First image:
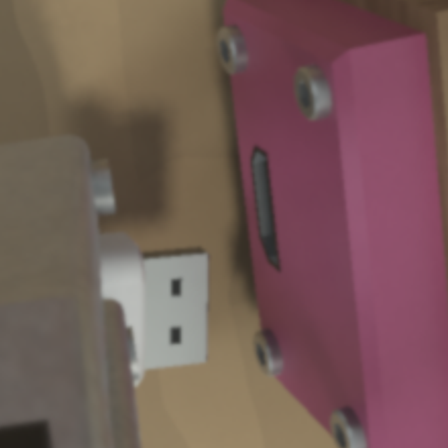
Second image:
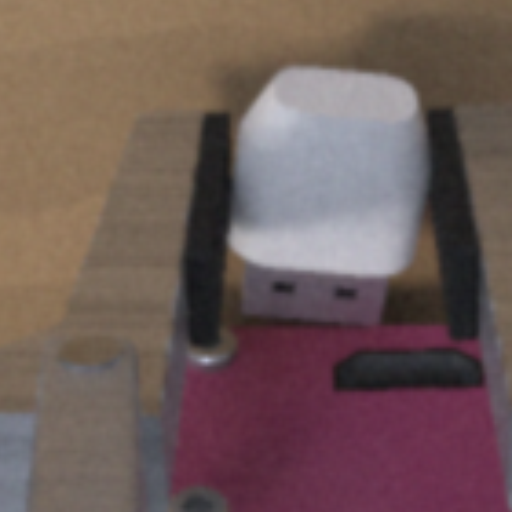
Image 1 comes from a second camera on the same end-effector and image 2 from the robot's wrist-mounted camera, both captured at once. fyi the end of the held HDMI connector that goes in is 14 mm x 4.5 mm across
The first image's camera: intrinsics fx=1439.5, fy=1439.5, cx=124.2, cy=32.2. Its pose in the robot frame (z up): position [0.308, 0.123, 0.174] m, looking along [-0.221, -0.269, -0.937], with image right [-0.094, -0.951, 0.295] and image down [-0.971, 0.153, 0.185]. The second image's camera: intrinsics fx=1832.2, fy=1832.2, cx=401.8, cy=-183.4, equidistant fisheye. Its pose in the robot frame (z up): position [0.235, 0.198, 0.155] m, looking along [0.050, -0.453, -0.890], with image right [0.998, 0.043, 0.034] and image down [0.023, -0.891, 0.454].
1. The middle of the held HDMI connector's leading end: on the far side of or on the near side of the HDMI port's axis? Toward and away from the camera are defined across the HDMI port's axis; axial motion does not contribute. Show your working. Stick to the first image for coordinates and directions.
The first image: leading end at (202,301), HDMI port at (264,206)
The second image: leading end at (309,306), HDMI port at (408,369)
Let g be the gap along the axis, d the offset away from the first image's camera, and s the offset downward in the first image
s ≈ 9.5 mm
In the first image it looks 10.3 mm out along the axis: 0.95 g + 0.33 d - 0.01 s = 10.3
In the second image it looks -10.1 mm across the axis (right is positive): -0.44 d - 0.9 s = -10.1
Solving: g = 9.7 mm, d = 3.5 mm
=> far side
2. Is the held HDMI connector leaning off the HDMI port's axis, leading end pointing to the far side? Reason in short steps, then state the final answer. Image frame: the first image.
If it were straight, the held HDMI connector would be seen about 74° from end-on
It's seen about 71° from end-on
Its back end leans 74 - 71 = 3° to the near side, so its leading end points to the far side
=> yes
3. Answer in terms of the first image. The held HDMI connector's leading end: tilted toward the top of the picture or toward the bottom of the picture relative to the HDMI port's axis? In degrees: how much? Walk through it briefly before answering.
Leading end at (202,301)
10 mm back along its center line: (125,309)
If it were straight, that would be at (126,321)
The difference has a component of 11.5 px toward the top of the picture
At about 8.34 px/mm, that's 11.5 / 8.34 = 1.4 mm
Its back end leans asin(1.4 / 10) = 8° that way, so its leading end points toward the bottom of the picture
=> 8° down
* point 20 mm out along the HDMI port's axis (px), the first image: (112,242)
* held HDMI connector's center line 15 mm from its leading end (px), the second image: (328,193)
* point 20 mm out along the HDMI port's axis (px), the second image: (409,224)
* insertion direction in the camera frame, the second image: [-0.01, 0.89, 0.45]
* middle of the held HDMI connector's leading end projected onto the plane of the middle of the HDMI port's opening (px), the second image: (311,374)
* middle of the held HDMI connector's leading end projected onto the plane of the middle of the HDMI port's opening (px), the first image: (274,283)
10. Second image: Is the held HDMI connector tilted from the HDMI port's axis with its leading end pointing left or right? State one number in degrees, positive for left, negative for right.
9
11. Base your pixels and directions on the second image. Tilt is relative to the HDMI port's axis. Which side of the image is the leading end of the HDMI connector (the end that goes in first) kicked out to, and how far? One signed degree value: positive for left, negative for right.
9°
